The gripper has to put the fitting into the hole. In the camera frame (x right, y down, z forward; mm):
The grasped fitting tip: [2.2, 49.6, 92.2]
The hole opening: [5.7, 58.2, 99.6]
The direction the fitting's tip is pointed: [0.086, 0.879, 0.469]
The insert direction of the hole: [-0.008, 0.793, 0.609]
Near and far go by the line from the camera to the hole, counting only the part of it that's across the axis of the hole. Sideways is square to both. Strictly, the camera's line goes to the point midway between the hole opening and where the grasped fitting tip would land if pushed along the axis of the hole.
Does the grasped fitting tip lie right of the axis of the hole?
No
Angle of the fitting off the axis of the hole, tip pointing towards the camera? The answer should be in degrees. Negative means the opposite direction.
8.8
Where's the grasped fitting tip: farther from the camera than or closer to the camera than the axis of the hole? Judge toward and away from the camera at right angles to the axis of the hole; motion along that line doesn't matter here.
Closer
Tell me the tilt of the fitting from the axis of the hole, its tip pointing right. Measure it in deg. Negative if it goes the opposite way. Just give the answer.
6.3
